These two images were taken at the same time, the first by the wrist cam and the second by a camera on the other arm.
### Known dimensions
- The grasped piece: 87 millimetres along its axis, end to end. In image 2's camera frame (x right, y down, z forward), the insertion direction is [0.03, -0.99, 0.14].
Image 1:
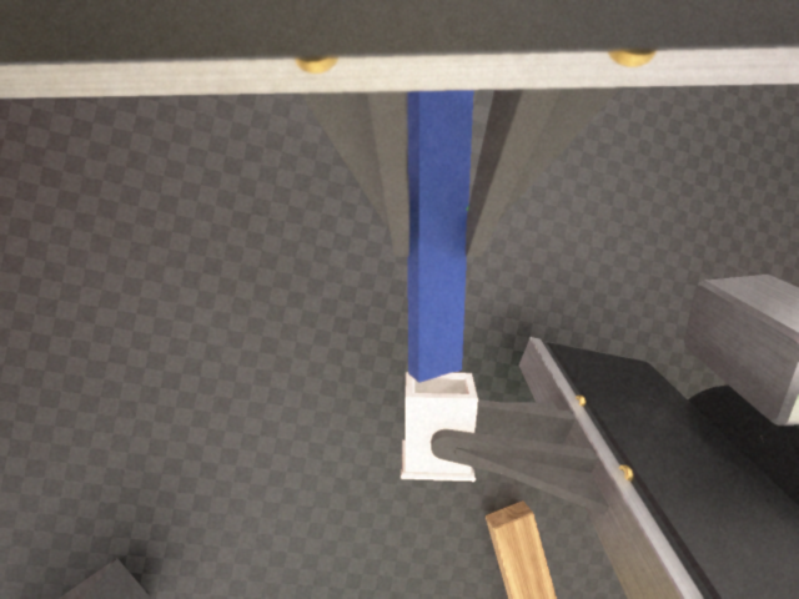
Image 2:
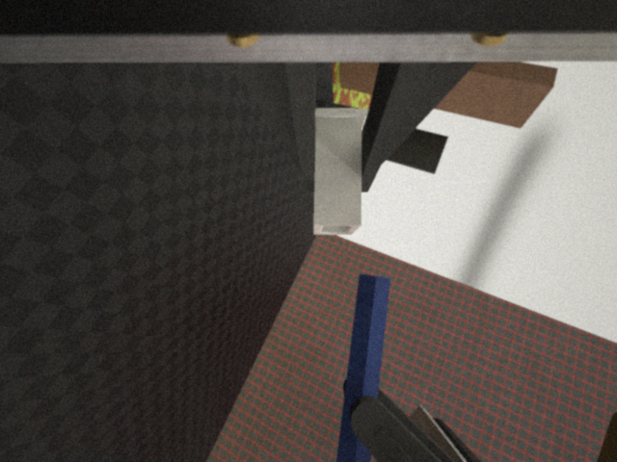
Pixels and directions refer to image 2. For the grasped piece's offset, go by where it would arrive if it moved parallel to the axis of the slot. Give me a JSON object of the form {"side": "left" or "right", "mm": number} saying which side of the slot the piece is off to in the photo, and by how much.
{"side": "right", "mm": 13.4}
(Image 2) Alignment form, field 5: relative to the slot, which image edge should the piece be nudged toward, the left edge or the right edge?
Left edge
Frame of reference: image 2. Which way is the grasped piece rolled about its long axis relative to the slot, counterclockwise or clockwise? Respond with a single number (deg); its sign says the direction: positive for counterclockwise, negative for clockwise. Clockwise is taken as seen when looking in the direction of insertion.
31
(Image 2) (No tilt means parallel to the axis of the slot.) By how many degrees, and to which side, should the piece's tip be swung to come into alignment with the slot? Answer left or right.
7 degrees, left
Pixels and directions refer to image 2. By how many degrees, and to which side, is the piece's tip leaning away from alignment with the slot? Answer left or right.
7 degrees, right
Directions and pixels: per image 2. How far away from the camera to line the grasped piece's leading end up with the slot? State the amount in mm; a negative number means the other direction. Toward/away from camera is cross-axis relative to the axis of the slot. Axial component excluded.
-4.7
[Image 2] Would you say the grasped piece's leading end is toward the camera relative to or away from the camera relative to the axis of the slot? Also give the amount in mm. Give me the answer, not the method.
4.7 mm away
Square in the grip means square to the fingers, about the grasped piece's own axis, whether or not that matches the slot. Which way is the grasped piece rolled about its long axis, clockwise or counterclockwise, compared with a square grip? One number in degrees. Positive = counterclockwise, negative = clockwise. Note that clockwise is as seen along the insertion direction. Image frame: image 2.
31
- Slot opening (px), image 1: x=440, y=384
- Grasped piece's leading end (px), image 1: x=435, y=373
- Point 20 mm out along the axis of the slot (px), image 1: x=442, y=333
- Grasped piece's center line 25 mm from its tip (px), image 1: x=436, y=290
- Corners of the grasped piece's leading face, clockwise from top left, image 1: x=410, y=376, x=449, y=364, x=459, y=370, x=419, y=383
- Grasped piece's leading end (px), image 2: x=375, y=275
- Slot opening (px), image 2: x=334, y=230
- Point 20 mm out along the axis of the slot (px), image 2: x=333, y=292
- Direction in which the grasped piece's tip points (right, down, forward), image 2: [0.15, -0.98, 0.12]
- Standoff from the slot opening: 14.5 mm
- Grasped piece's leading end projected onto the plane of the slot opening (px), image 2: x=375, y=232
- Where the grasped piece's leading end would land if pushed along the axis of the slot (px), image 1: x=433, y=412
